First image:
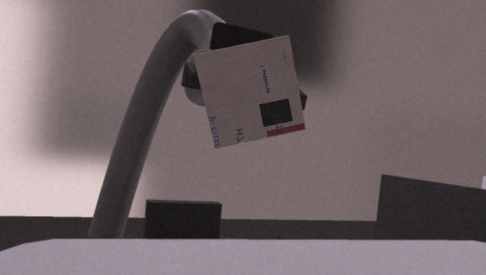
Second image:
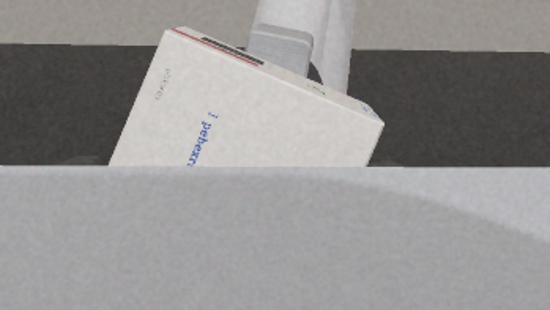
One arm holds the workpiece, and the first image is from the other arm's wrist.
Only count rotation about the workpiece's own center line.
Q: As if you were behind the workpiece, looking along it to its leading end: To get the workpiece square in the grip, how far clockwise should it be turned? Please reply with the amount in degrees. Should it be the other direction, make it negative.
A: -23
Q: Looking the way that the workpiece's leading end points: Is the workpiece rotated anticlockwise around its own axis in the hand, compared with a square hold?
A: no
